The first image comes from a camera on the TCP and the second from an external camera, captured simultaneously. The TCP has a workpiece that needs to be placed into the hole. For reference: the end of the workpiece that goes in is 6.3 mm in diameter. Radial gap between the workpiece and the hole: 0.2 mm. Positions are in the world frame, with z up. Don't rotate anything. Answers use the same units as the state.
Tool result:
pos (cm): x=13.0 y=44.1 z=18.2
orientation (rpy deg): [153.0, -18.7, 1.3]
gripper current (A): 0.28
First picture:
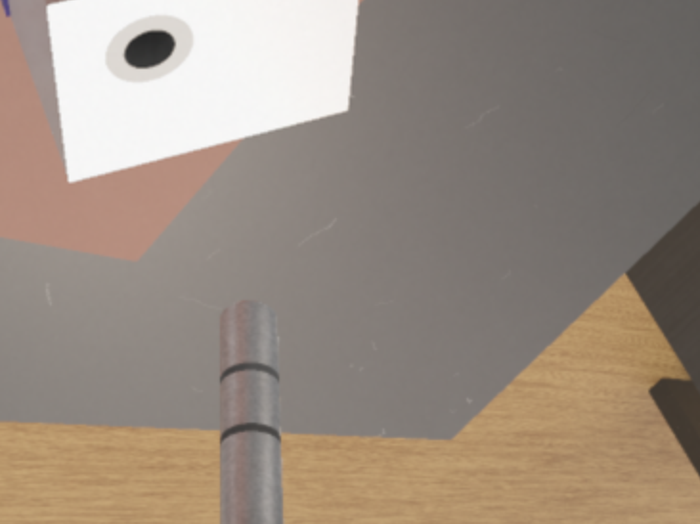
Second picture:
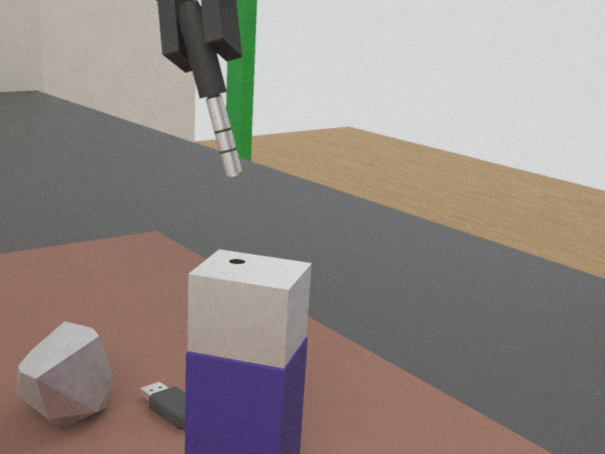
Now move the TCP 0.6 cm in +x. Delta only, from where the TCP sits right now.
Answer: x=0.6 y=0.0 z=0.0

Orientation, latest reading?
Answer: [153.0, -18.7, 1.3]

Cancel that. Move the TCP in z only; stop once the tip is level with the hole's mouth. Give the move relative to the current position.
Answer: x=0.0 y=0.0 z=-3.6
